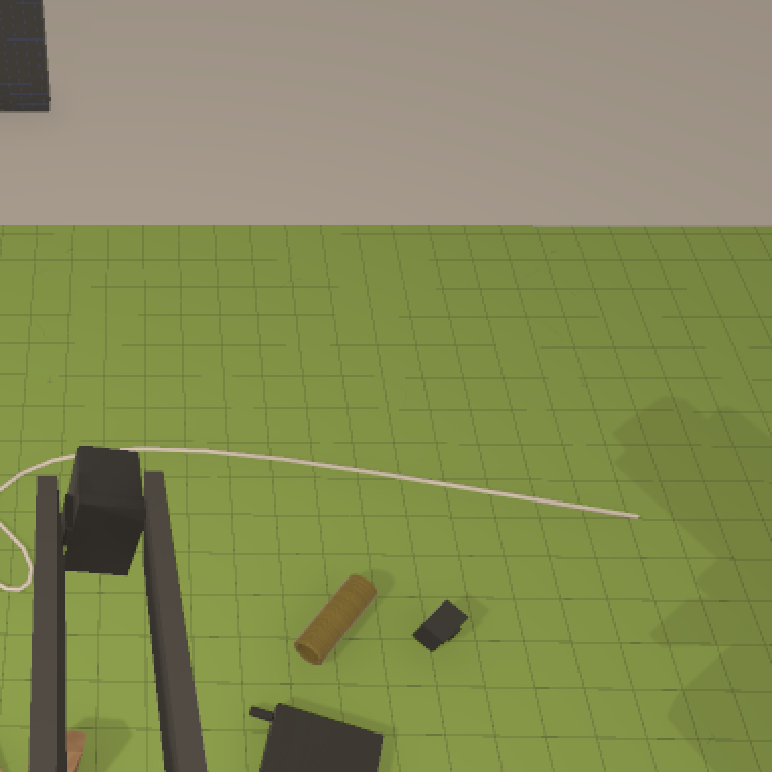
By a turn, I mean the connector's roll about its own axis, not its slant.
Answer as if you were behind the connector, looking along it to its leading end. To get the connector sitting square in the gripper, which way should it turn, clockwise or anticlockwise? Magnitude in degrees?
12° anticlockwise
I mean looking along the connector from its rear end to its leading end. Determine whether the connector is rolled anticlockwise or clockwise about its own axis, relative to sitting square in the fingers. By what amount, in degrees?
12° clockwise
